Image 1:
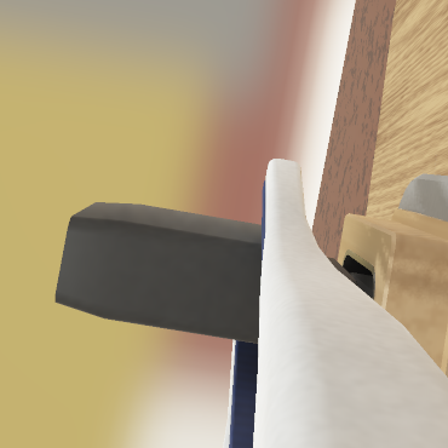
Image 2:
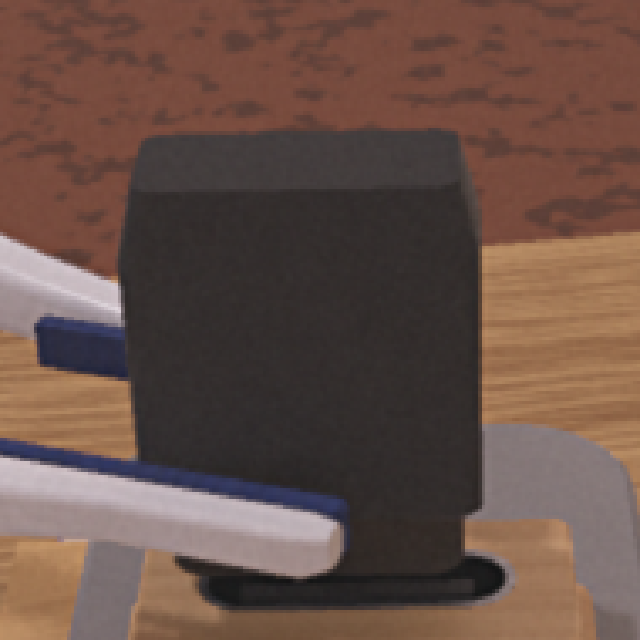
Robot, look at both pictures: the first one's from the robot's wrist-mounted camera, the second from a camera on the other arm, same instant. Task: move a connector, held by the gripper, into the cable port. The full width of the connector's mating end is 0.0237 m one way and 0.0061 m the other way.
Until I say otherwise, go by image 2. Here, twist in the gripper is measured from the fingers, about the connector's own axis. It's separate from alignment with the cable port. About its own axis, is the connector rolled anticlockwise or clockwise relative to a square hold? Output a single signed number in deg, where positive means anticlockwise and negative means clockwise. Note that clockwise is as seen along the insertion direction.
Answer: +19
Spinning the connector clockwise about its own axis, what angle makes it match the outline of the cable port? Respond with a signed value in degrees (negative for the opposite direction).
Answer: -1
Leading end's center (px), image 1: (342,291)
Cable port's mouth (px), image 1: (354,287)
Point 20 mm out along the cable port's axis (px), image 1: (207,263)
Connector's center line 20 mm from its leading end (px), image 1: (190,266)
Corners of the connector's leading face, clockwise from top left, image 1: (333,255), (361,284), (352,335), (326,297)
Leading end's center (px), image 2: (318,556)
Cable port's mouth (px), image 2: (356,580)
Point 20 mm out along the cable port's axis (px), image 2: (347,364)
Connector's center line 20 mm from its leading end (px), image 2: (306,338)
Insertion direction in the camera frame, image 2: [0.04, 0.82, 0.57]
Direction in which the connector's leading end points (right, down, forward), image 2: [0.04, 0.82, 0.57]
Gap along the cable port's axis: 2.2 mm
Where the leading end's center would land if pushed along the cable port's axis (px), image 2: (320,578)
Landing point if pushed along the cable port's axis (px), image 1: (358,294)
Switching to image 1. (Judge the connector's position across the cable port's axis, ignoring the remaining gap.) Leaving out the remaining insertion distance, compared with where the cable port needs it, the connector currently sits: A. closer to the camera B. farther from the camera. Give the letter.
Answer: A
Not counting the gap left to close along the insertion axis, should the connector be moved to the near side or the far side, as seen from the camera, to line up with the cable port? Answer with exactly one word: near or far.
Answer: far
